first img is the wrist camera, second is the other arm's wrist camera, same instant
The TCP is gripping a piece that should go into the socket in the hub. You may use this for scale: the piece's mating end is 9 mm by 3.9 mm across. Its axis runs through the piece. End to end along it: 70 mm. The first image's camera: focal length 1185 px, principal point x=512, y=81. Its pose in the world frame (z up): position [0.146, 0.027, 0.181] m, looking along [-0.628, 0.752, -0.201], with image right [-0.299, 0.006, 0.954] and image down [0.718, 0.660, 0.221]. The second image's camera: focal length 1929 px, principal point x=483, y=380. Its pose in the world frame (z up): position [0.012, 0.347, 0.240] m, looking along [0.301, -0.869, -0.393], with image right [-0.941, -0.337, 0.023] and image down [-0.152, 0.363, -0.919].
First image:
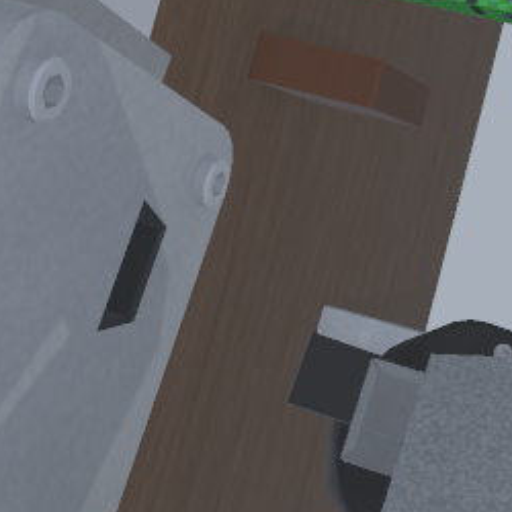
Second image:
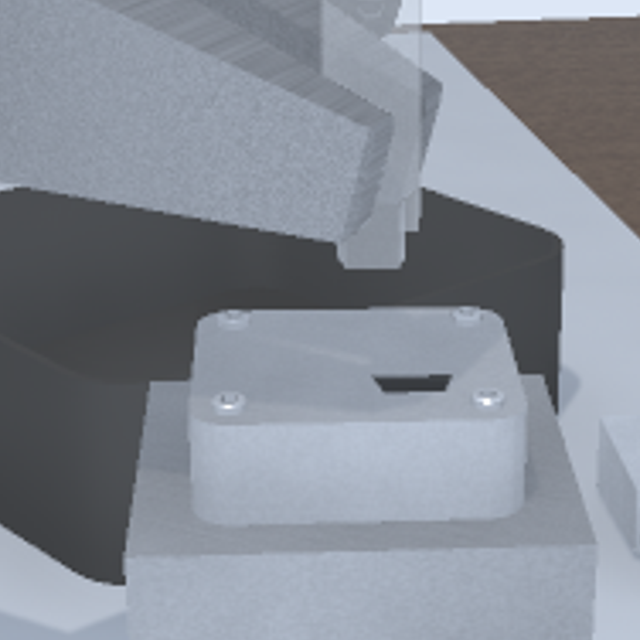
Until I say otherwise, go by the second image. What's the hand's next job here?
Move the piece 5.7 mm right and 8.4 mm away from the camera. Then slide it straight in.
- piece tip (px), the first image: x=360, y=409
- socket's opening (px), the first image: x=136, y=269
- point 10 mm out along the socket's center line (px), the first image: x=240, y=299
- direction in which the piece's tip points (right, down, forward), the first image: [-0.95, -0.23, 0.20]
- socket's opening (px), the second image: x=413, y=383
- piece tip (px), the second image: x=371, y=264
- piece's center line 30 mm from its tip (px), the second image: x=370, y=39
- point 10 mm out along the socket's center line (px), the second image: x=413, y=317
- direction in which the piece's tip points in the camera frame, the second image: [-0.02, 0.92, 0.40]
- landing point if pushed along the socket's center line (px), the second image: x=371, y=408
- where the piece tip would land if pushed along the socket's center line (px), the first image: x=151, y=346
